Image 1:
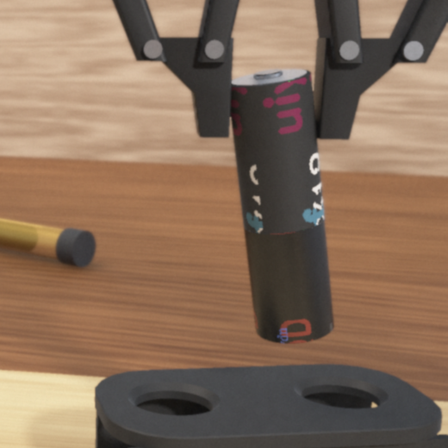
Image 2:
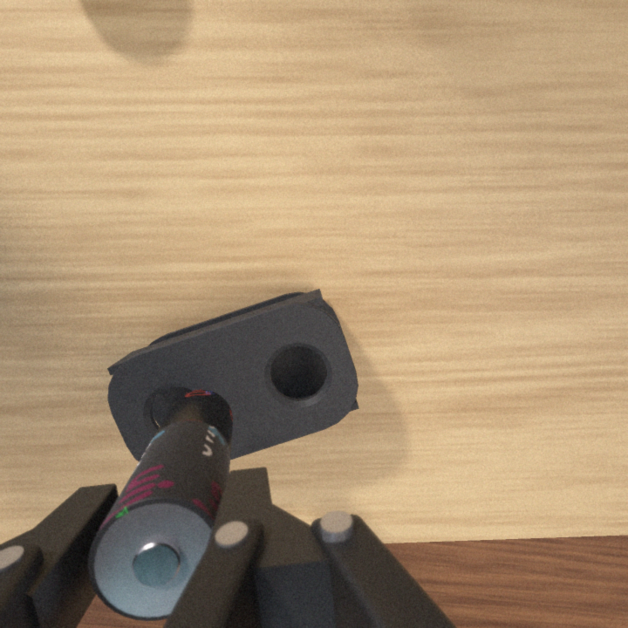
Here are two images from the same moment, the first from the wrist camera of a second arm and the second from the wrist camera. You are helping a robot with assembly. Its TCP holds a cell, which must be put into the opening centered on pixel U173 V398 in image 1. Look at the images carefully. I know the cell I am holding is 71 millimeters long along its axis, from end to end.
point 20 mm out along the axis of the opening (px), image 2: (297, 396)
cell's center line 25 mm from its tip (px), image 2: (191, 450)
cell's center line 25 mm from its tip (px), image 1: (285, 243)
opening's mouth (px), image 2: (298, 375)
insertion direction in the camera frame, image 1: [-0.01, 0.98, 0.20]
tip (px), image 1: (294, 328)
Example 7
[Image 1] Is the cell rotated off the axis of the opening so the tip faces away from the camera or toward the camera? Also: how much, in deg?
7° away
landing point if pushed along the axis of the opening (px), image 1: (290, 396)
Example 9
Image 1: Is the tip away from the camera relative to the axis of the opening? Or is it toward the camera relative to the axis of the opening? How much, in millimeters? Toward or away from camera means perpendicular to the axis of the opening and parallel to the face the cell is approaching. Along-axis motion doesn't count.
8.5 mm away
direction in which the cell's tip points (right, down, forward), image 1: [0.17, 0.94, 0.28]
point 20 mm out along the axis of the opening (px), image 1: (176, 329)
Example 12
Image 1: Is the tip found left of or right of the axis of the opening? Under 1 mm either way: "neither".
right
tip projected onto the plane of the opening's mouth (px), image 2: (214, 396)
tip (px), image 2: (200, 420)
